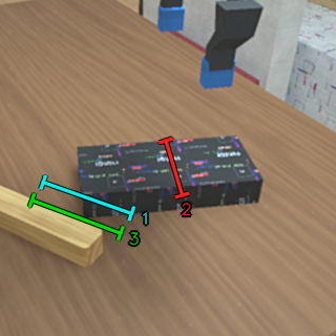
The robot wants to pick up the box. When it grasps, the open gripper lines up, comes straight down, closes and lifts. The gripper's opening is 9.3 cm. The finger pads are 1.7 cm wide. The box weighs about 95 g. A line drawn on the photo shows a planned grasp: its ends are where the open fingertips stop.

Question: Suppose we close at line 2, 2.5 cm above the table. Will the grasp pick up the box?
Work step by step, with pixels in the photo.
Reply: Open fingertips: (165, 140) and (182, 195)
Way in: clear.
The fingers overlap it by 0.4 cm from their tips.
Width at the pads: 7.9 cm
Once gripped, the pads press on it head-on.
Weight: about 95 g
Center of mass: (165, 174), 0.8 cm horizontally from the middle of where it's gripped
The pads can hold that.
Answer: Yes
